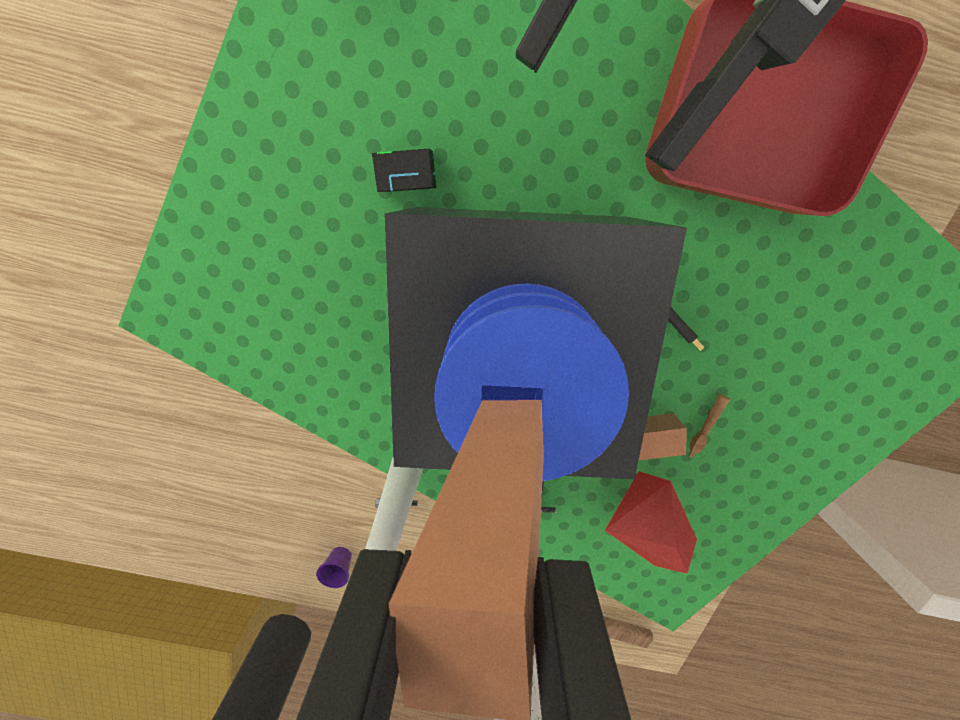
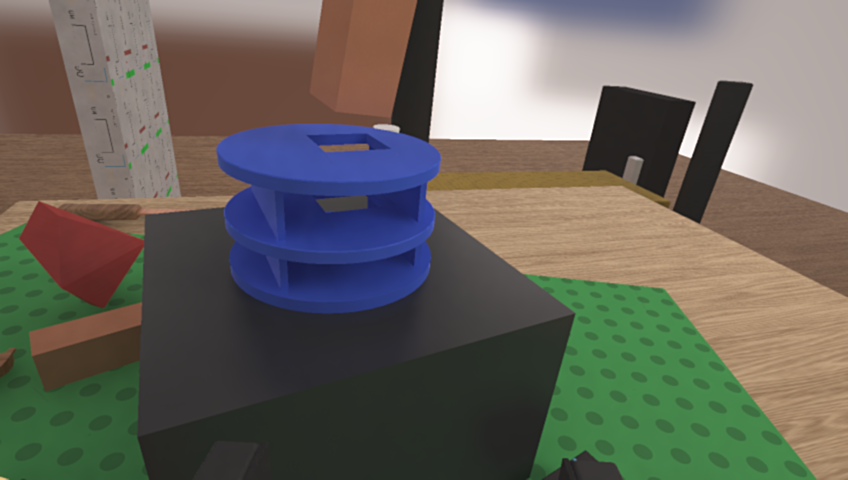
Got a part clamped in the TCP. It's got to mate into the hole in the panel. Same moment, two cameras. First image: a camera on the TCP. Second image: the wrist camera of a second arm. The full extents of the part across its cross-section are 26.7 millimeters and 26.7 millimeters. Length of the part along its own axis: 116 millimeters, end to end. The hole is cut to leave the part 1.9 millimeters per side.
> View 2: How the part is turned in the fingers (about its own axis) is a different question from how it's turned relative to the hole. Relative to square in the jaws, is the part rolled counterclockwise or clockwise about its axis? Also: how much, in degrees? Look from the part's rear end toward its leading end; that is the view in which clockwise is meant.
Counterclockwise, 6.9 deg

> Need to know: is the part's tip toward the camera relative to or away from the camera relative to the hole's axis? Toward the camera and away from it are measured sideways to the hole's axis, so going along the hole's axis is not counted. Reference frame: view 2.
Toward

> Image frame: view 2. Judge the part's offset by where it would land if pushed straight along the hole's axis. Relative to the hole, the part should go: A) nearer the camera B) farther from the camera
B

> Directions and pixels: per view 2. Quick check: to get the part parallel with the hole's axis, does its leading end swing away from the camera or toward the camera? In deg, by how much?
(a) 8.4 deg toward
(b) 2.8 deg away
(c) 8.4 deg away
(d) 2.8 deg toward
d

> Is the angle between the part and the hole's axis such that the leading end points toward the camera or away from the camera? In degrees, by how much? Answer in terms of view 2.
Away, 2.8 deg

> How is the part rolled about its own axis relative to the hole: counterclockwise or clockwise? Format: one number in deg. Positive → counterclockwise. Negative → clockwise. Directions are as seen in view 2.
+7.3

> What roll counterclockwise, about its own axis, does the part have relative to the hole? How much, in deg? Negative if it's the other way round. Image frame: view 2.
+7.3

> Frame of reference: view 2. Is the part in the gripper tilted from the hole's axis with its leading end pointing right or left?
Left

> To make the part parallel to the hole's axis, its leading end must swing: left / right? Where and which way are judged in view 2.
Right

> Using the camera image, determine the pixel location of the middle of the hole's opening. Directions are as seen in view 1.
(511, 414)

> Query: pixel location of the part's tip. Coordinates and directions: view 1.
(513, 427)

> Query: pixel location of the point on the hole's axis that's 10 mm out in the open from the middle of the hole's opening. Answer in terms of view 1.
(512, 424)

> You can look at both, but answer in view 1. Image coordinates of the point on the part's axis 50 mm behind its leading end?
(499, 486)

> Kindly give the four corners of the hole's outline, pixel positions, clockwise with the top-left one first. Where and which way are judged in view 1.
(481, 385), (545, 388), (539, 442), (479, 439)

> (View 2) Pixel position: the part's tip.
(350, 105)

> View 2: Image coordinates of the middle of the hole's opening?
(347, 141)

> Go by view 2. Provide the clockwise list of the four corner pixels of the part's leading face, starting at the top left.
(309, 92), (362, 99), (390, 117), (335, 111)

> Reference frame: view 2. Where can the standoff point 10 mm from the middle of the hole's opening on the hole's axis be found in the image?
(348, 119)

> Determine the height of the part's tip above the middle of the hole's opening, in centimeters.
1.7 cm

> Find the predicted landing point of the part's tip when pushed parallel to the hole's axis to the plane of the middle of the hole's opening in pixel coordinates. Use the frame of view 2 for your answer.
(349, 143)

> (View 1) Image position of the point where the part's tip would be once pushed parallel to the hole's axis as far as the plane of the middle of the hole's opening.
(511, 410)
